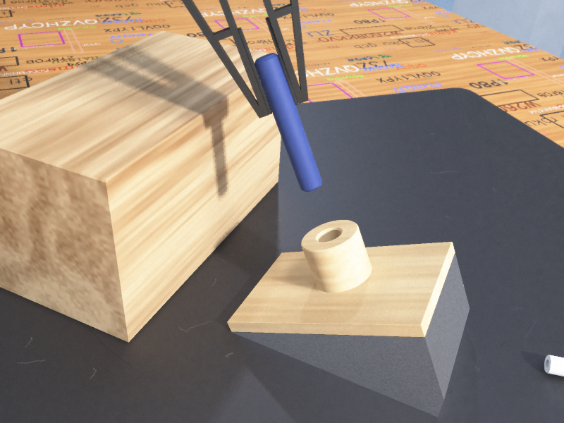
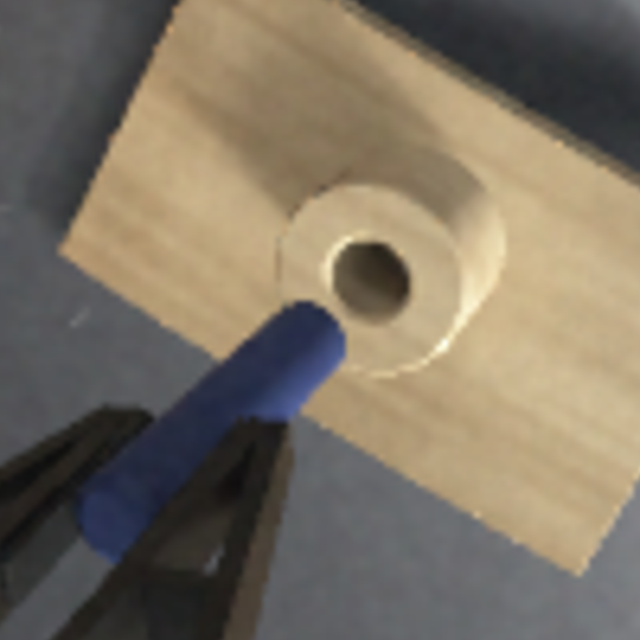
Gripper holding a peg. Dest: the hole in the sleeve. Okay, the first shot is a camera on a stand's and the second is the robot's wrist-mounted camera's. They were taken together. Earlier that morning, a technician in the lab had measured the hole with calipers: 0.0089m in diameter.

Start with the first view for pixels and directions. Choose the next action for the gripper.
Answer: It's lined up and straight, so guide it straight in.
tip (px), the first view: [312, 187]
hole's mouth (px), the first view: [329, 234]
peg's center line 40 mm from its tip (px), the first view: [272, 78]
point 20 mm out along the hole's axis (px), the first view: [311, 185]
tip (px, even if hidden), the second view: [311, 336]
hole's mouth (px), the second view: [368, 280]
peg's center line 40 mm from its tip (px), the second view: [152, 489]
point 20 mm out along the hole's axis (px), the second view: [308, 338]
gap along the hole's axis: 19.2 mm
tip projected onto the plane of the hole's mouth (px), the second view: [368, 280]
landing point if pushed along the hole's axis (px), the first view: [329, 234]
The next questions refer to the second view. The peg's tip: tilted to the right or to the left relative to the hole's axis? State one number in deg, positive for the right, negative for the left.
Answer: 0
